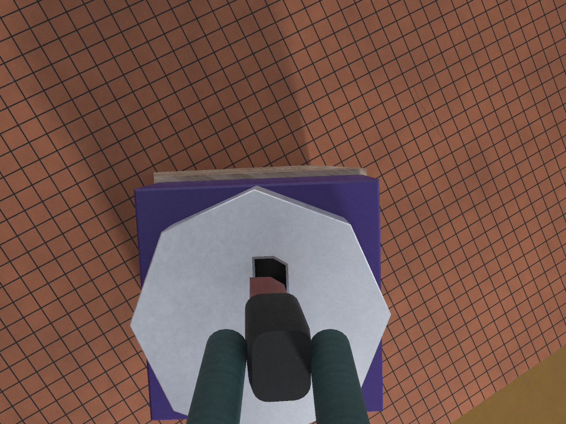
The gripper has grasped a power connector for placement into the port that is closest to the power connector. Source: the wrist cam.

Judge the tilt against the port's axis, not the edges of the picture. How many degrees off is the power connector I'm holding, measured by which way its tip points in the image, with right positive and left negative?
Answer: -6°
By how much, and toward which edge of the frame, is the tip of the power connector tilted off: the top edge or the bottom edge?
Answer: 5° toward the top edge
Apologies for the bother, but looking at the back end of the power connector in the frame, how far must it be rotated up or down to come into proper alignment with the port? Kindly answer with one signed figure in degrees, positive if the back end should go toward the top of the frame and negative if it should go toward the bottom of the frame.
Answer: +5°
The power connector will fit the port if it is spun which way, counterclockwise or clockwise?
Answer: counterclockwise
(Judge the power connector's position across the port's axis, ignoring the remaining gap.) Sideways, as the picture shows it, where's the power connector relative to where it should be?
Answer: Too far left
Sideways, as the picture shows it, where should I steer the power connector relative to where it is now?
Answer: Further right
